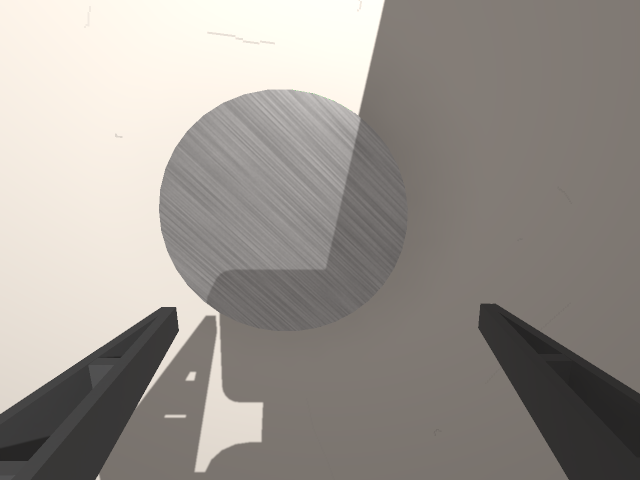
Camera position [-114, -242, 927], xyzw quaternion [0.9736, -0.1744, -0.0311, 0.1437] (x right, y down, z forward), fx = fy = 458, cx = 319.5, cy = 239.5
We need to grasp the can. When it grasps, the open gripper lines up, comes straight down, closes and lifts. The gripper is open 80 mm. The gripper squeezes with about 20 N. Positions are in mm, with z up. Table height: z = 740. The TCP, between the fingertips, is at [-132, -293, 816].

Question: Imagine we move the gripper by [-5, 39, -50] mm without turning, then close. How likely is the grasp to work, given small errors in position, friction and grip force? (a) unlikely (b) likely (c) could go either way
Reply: a

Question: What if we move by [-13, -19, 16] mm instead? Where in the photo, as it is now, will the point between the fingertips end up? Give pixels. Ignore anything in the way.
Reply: [307, 430]

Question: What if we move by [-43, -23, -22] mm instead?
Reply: [229, 387]

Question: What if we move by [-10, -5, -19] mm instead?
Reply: [301, 313]

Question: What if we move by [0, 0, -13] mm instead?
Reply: [327, 297]
